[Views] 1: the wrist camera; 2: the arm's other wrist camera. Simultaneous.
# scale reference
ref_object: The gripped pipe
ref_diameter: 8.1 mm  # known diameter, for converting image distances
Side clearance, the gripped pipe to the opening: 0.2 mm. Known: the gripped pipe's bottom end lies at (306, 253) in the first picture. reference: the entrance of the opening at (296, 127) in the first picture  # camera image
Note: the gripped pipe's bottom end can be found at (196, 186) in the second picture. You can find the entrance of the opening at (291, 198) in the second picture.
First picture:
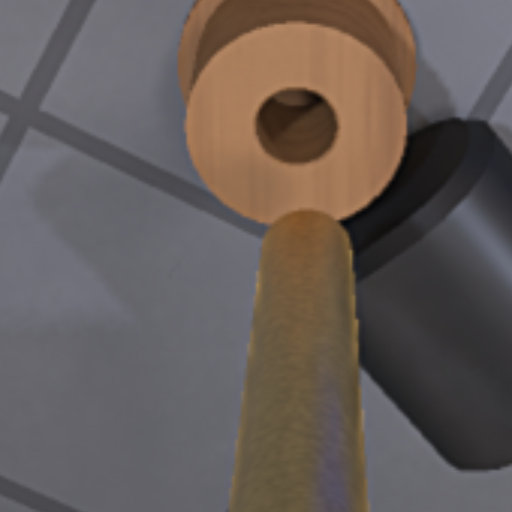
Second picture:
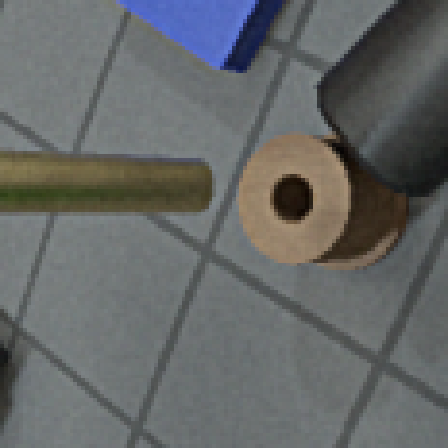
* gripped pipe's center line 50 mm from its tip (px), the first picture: (300, 459)
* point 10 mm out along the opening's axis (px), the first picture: (295, 165)
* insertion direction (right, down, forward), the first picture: [-0.02, -0.35, 0.94]
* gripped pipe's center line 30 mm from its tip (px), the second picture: (18, 182)
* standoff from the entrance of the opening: 28 mm
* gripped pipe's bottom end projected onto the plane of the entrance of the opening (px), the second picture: (295, 192)
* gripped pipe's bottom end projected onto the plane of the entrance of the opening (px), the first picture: (306, 134)

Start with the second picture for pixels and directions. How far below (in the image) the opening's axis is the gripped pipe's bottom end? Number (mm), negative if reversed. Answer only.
-1

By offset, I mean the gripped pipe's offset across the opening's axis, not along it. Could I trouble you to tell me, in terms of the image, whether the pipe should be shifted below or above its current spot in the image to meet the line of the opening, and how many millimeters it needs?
Below, 1 mm

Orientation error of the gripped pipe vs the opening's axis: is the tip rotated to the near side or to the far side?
near side

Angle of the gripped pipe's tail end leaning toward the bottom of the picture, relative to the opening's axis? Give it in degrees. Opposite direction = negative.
1

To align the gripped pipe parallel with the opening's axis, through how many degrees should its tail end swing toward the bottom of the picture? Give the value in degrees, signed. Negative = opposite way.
-1
